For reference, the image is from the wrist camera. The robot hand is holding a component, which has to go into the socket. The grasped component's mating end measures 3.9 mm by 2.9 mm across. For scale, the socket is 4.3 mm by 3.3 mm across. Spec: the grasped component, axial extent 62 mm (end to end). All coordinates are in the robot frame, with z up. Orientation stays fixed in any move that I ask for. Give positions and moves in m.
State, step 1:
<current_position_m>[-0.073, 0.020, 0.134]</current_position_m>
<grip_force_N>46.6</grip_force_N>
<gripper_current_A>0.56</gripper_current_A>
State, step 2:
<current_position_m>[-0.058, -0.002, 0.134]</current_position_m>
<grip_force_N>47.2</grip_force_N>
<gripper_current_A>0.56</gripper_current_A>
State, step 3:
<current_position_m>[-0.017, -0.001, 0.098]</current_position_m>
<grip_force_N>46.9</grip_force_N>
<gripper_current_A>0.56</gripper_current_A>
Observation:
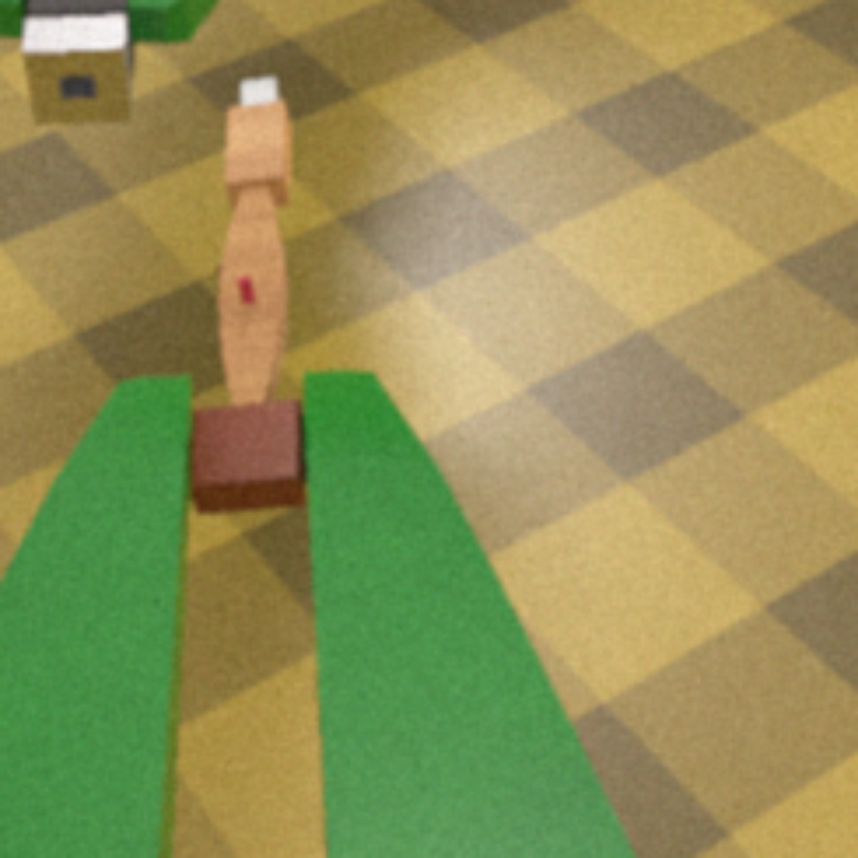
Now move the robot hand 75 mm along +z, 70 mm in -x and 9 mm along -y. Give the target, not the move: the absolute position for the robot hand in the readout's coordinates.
[-0.087, -0.010, 0.173]

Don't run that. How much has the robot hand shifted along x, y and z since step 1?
[0.056, -0.021, -0.036]
